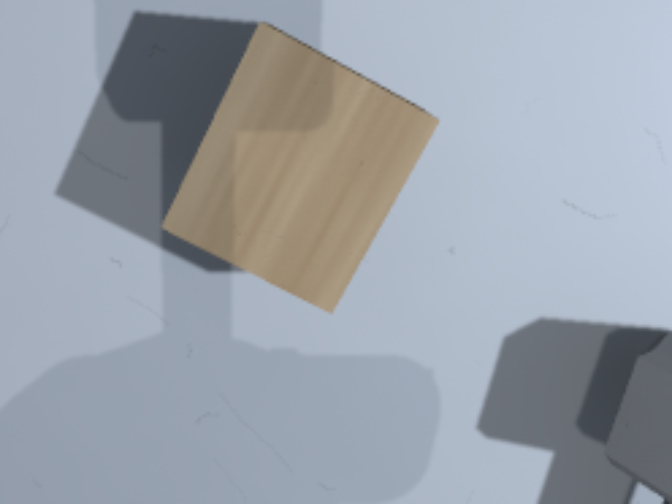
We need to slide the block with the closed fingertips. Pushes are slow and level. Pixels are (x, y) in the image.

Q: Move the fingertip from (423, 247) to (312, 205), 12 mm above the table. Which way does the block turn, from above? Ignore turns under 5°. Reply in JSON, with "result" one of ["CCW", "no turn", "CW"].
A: {"result": "CW"}
